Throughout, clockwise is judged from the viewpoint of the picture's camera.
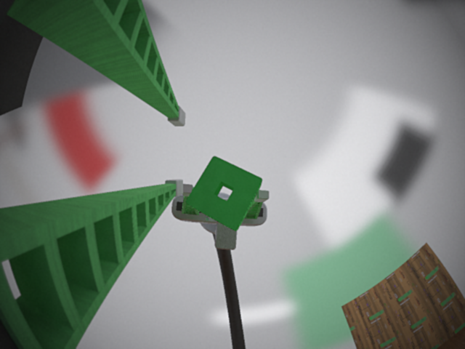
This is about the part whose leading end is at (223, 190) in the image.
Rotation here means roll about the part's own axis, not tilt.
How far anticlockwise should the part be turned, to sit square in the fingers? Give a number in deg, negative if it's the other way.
25
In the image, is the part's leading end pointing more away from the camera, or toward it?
toward
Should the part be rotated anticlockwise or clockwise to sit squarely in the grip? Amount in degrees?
anticlockwise, 25°
